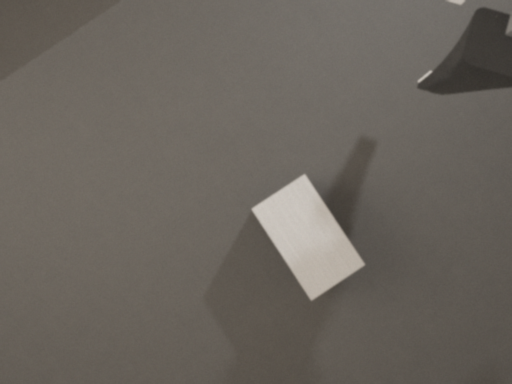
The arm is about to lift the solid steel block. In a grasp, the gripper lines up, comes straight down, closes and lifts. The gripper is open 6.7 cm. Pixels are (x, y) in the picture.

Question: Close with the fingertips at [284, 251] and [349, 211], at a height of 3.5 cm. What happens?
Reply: A finger hits the solid steel block on the way in.
